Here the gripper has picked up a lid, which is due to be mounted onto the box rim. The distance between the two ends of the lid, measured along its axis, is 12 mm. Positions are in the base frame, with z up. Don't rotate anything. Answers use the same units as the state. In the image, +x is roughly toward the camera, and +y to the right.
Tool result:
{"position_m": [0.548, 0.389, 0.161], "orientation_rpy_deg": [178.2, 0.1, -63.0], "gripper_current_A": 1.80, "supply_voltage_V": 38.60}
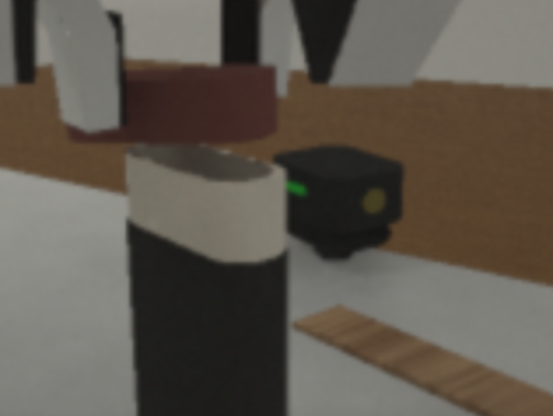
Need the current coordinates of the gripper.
[0.548, 0.389, 0.161]
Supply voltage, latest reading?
38.60 V
